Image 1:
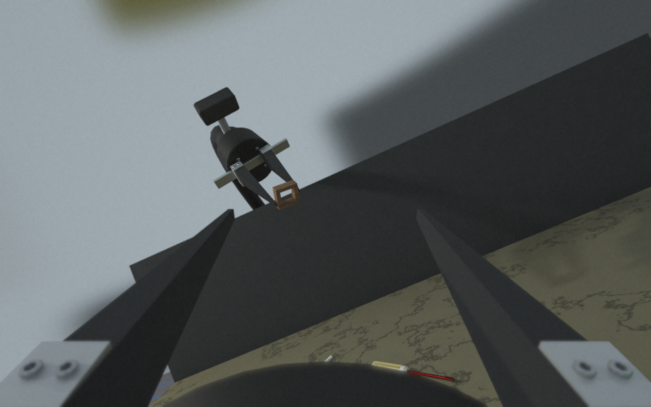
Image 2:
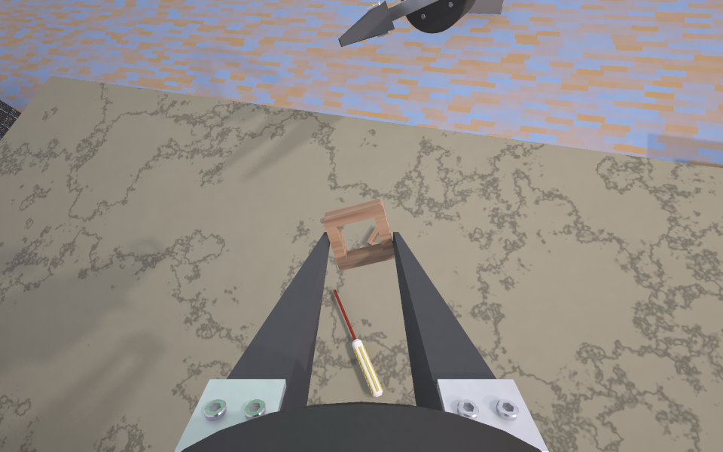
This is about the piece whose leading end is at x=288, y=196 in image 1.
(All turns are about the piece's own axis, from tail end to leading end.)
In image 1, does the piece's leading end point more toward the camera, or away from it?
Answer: toward

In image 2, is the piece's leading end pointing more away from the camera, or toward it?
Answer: away

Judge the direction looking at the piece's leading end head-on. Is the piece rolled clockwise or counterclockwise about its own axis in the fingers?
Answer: clockwise

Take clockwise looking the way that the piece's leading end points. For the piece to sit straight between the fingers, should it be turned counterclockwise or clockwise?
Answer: clockwise
